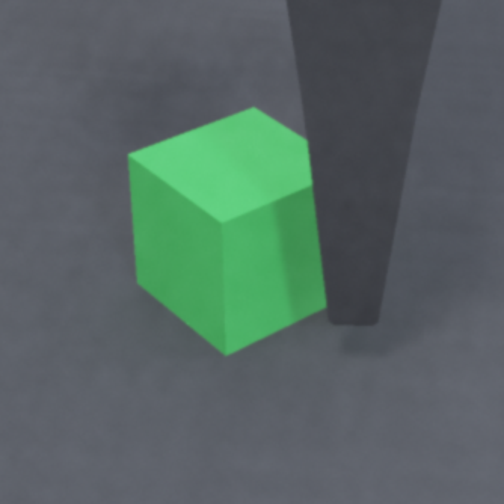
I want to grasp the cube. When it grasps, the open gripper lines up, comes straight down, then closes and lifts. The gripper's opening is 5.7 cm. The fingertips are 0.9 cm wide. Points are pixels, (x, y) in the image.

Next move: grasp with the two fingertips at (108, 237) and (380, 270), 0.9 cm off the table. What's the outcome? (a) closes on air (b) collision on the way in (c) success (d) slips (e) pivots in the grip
c
